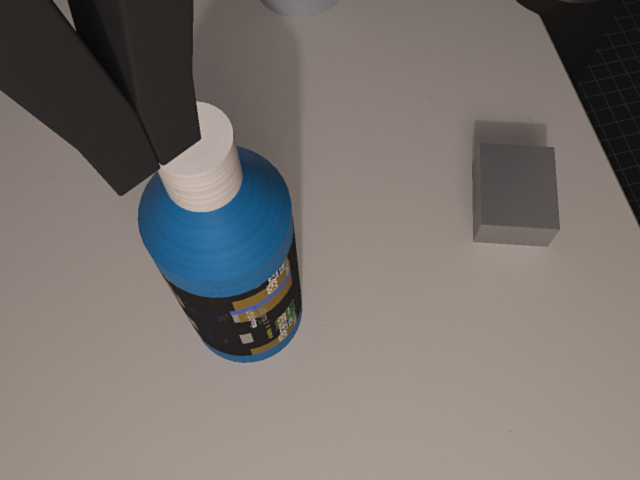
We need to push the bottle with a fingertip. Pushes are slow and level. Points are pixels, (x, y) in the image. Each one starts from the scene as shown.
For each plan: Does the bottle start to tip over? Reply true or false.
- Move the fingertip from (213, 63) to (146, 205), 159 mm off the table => true
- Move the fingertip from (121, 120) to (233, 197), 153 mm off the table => true
